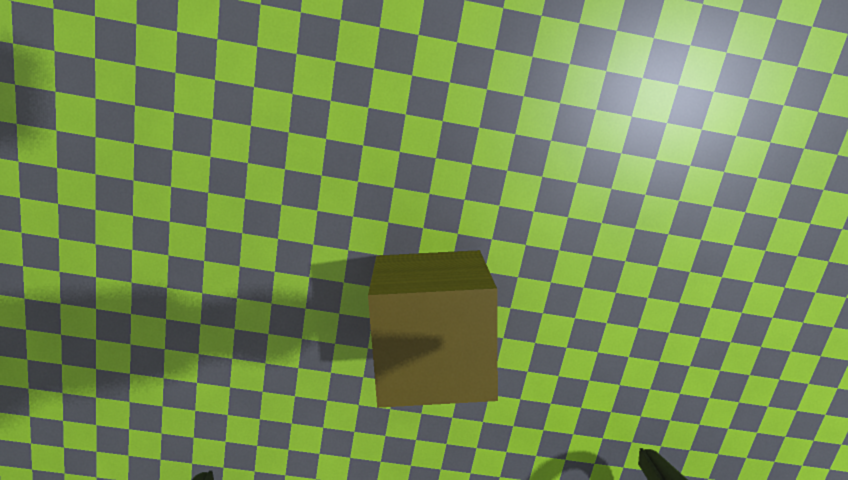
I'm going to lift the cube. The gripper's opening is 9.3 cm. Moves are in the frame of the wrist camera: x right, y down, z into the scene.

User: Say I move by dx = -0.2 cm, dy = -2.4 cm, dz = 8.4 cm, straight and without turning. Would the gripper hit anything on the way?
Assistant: No.

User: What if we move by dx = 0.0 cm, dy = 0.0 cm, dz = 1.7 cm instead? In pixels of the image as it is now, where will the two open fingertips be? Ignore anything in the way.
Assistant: (242, 446) and (609, 427)
